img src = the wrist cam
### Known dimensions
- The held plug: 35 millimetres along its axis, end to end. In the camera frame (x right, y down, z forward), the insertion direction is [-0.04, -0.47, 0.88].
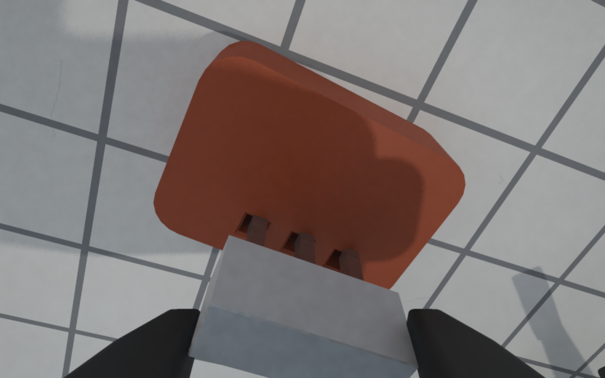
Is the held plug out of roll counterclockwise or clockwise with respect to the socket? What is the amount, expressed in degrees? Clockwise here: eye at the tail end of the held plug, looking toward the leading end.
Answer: Counterclockwise, 4°
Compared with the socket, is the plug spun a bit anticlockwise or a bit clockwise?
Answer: anticlockwise
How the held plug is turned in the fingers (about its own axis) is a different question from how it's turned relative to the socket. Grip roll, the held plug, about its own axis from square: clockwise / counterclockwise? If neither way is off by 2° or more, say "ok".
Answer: Clockwise
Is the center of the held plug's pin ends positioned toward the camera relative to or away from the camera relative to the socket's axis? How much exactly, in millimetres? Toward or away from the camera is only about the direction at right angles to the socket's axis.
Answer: Toward, 2.2 mm
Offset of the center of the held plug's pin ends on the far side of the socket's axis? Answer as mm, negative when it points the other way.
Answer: -2.2
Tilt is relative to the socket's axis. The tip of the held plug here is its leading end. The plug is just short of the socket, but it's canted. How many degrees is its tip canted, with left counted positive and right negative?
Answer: -2°
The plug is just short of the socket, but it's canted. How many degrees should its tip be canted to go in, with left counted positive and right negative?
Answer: +2°
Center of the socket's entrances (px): [297, 245]
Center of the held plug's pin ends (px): [304, 239]
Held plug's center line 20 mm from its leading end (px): [304, 298]
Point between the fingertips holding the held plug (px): [304, 319]
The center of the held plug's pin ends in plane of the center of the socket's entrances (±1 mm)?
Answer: Yes
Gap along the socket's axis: 0.5 mm
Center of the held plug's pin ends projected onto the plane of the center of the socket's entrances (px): [304, 237]
